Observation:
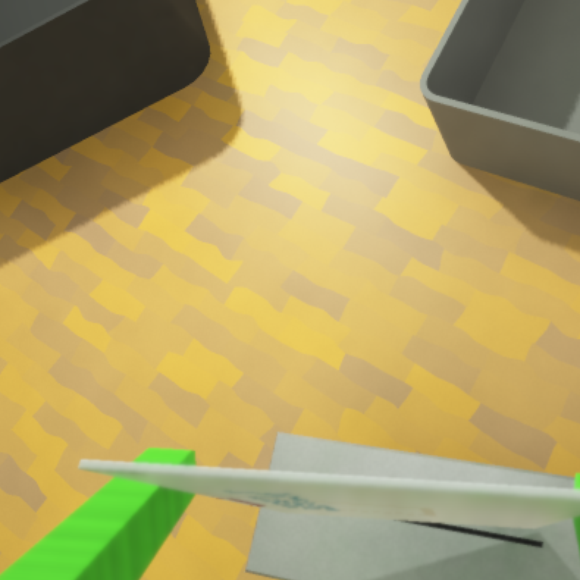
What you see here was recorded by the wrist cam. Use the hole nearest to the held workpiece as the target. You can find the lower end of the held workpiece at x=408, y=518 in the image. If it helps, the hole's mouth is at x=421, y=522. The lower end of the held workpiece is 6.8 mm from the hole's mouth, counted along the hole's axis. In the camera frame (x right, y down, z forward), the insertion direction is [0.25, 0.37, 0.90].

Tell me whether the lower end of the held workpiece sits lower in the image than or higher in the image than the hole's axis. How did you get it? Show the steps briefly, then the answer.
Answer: Tip at x=408, y=518, hole at x=421, y=522
Gap along the axis ≈ 6.8 mm
Pushed straight in, it lands at x=416, y=518
Its miss has a component of 4.0 px toward the top of the picture
Scale that way ≈ 4.8 px/mm
Offset = 4.0 / 4.8 = 0.8 mm
=> Higher
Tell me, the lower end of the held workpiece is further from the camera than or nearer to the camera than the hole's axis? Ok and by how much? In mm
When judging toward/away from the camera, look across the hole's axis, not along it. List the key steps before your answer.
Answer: Tip at x=408, y=518, hole at x=421, y=522
Gap along the axis ≈ 6.8 mm
Pushed straight in, it lands at x=416, y=518
Its miss has a component of 5.1 px further from the camera
Scale that way ≈ 4.27 px/mm
Offset = 5.1 / 4.27 = 1.2 mm
=> Further, 1.2 mm
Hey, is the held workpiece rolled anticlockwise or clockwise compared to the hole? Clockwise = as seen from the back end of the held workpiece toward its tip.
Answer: Anticlockwise
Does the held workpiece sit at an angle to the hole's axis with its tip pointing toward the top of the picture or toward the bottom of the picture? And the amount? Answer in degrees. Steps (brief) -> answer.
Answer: Tip at x=408, y=518
50 mm back along its center line: x=384, y=503
If it were straight, that would be at x=313, y=519
The difference has a component of 14.1 px toward the top of the picture
At about 7.29 px/mm, that's 14.1 / 7.29 = 1.9 mm
Its back end leans asin(1.9 / 50) = 2° that way, so its tip points toward the bottom of the picture
=> Down, 2°
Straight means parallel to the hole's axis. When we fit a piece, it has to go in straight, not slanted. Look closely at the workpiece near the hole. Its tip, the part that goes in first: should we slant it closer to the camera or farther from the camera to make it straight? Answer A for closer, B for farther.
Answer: A
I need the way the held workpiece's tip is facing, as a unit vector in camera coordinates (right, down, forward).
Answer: [0.03, 0.42, 0.91]
